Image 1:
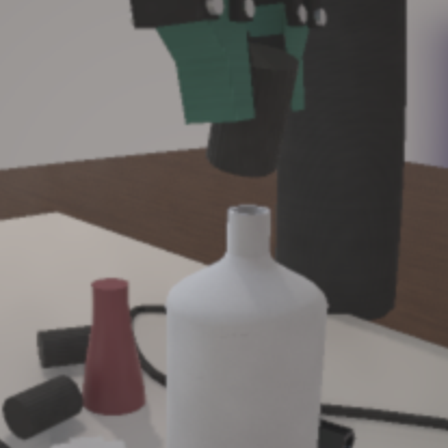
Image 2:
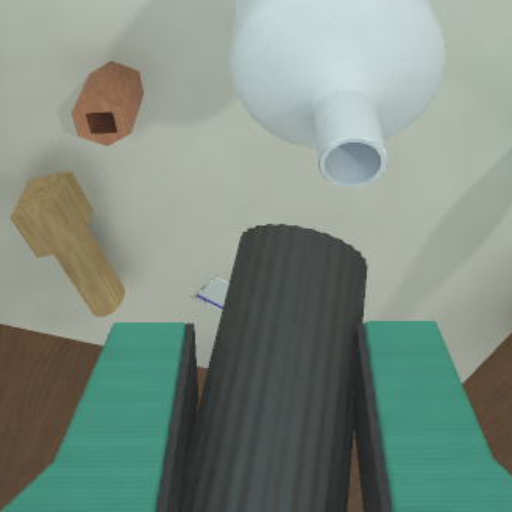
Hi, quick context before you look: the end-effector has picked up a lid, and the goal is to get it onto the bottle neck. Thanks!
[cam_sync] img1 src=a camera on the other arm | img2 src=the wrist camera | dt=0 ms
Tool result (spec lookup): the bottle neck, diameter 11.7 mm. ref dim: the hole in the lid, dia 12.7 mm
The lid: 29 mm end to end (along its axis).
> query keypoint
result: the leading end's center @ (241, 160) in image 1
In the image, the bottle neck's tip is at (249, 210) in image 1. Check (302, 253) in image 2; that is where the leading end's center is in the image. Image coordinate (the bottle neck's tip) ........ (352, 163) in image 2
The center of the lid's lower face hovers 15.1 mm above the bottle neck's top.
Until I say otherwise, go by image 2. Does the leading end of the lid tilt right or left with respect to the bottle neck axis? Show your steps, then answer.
Leading end at (302, 253)
20 mm back along its center line: (273, 431)
If it were straight, that would be at (310, 418)
The difference has a component of 40.9 px left
At about 8.62 px/mm, that's 40.9 / 8.62 = 4.7 mm
Its back end leans asin(4.7 / 20) = 14° that way, so its leading end points right
=> Right

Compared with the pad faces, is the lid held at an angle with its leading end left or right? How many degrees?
Right, 12°

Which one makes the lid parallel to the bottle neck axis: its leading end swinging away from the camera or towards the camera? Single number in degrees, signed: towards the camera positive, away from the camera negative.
-15

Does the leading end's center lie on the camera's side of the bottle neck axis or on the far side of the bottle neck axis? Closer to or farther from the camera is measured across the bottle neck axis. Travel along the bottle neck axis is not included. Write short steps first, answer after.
Image 2: leading end at (302, 253), bottle neck at (352, 163)
Image 1: leading end at (241, 160), bottle neck at (249, 210)
Let g be the gap along the axis, d the offset away from image 2's camera, and s the offset to the right in image 2
s ≈ -9.2 mm
In image 2 it looks 11.1 mm out along the axis: 0.73 g + 0.68 d + 0.04 s = 11.1
In image 1 it looks 12.8 mm out along the axis: 0.98 g - 0.07 d + 0.2 s = 12.8
Solving: g = 15.0 mm, d = 0.8 mm
=> Far side

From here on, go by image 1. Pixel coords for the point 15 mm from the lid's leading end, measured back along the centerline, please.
(251, 107)

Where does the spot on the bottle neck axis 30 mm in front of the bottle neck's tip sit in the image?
(251, 100)

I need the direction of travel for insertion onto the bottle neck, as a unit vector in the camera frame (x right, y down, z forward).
[-0.01, 0.97, 0.24]

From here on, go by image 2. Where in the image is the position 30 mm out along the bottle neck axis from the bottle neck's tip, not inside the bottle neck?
(383, 359)

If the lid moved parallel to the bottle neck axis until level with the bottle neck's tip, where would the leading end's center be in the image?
(299, 171)

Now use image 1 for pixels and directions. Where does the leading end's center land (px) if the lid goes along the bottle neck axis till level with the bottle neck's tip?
(240, 217)

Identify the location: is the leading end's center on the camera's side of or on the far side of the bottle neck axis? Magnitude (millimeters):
Camera's side, 8.9 mm
